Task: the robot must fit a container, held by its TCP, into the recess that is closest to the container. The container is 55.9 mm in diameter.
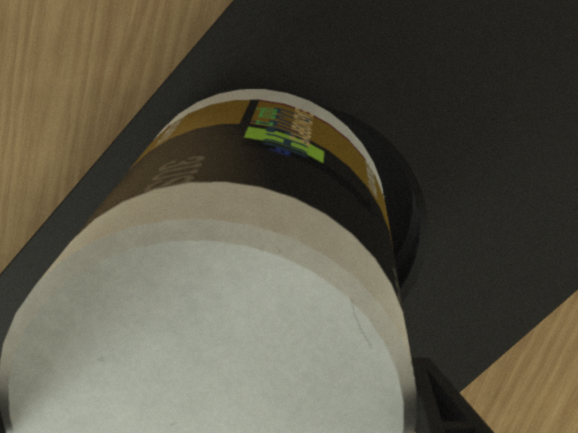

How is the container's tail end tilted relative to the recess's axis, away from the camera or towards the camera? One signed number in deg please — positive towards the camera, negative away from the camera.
0
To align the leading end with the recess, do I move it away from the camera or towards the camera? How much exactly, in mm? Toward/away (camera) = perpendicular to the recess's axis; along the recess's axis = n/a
Away, 5.9 mm
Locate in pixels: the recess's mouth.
(299, 234)
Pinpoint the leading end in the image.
(263, 212)
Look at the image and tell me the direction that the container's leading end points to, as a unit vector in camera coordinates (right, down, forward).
[-0.07, -0.45, 0.89]
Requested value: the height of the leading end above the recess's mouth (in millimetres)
6.5 mm
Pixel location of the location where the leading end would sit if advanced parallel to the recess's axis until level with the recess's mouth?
(265, 203)
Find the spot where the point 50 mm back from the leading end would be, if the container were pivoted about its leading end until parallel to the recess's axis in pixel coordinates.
(240, 303)
